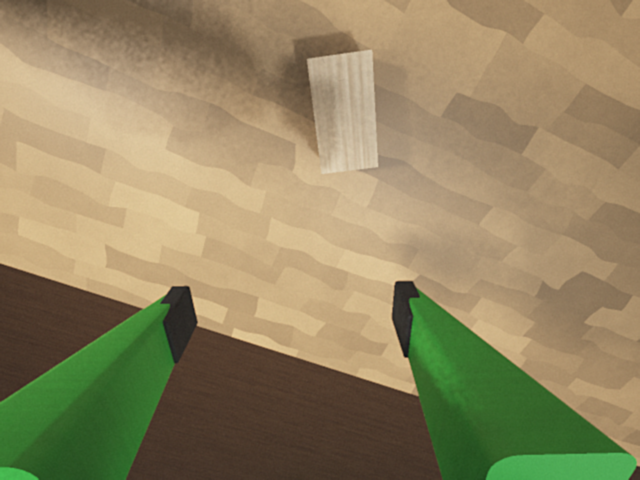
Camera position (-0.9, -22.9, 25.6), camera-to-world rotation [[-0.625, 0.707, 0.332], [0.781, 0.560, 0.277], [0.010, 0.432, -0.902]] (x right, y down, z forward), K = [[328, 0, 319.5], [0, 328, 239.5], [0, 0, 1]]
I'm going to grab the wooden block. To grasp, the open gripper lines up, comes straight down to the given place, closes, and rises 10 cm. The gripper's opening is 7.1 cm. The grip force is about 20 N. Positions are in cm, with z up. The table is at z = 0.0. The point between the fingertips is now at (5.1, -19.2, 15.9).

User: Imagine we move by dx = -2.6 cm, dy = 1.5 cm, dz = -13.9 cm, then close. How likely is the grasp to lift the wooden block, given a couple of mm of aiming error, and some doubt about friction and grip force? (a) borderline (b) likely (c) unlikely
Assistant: a

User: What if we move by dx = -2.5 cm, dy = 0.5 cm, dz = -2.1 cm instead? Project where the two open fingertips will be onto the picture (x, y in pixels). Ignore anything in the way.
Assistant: (256, 237) and (435, 233)

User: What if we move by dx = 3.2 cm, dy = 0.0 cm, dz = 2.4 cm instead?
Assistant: (122, 411) and (340, 406)

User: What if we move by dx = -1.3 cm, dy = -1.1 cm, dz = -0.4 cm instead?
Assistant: (189, 257) and (394, 252)

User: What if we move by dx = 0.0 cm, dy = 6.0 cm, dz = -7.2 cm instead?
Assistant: (322, 283) and (439, 280)

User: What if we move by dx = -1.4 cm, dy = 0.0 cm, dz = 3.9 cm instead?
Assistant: (168, 368) and (467, 361)

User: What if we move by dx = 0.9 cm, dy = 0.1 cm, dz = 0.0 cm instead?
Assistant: (184, 320) and (377, 316)

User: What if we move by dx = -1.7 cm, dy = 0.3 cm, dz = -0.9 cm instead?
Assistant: (233, 264) and (426, 259)

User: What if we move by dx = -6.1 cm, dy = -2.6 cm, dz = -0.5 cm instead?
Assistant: (227, 113) and (473, 107)
